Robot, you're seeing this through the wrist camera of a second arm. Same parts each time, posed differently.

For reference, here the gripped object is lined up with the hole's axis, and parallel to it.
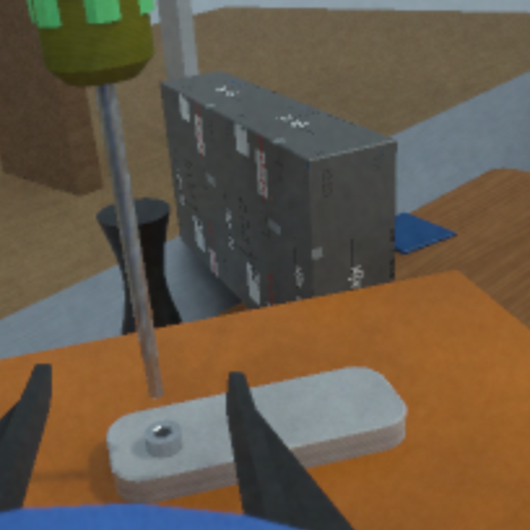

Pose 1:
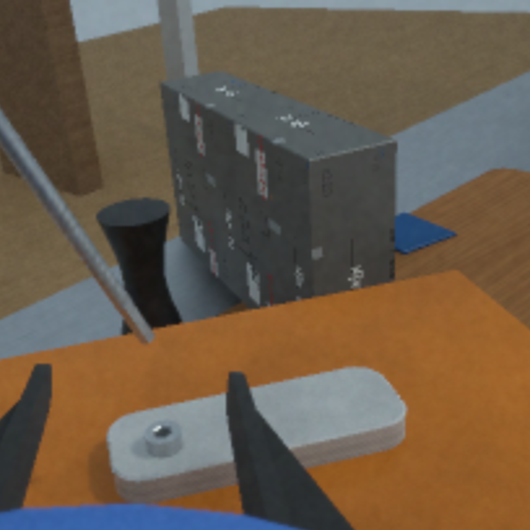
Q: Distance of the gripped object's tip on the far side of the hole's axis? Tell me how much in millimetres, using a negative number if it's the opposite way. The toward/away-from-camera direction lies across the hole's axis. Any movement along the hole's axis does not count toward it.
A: -1

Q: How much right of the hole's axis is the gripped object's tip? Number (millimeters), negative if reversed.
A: 0
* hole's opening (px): (162, 431)
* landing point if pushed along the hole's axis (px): (164, 434)
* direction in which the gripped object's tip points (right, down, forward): [0.45, 0.72, 0.53]

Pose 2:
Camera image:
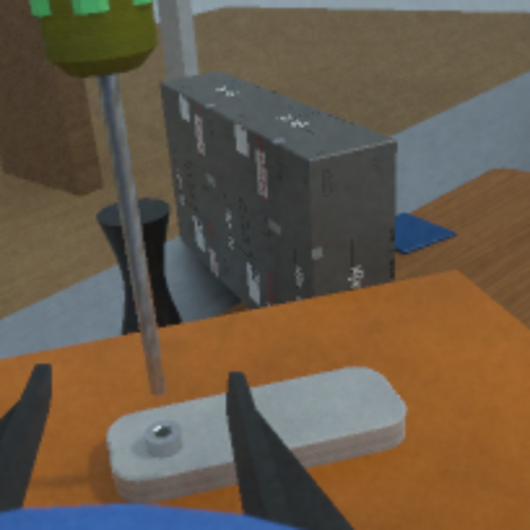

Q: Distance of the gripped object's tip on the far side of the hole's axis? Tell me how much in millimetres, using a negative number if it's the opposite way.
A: -2

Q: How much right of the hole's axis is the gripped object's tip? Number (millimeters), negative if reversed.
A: 1
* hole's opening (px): (162, 431)
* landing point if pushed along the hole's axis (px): (166, 436)
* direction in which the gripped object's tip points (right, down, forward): [0.10, 0.87, 0.48]
